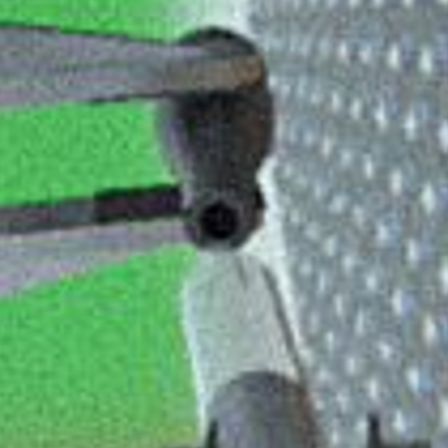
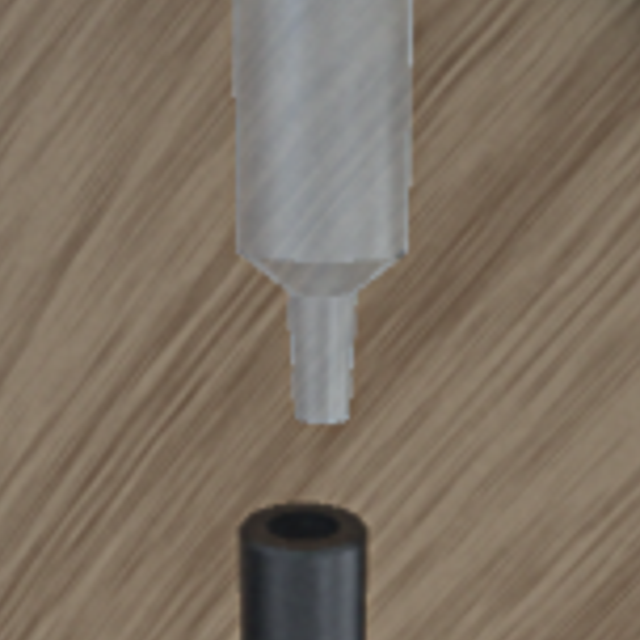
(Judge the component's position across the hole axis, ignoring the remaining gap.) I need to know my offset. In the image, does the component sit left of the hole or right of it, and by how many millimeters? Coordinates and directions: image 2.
Right of it, 1.4 mm
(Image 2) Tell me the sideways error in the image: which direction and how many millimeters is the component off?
Right, 1.4 mm
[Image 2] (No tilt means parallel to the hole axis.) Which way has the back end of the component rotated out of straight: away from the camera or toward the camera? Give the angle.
Away from the camera, 4.2°
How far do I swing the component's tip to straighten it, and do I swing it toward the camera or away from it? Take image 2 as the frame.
4.2°, away from the camera
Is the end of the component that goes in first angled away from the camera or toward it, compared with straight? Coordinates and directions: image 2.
toward
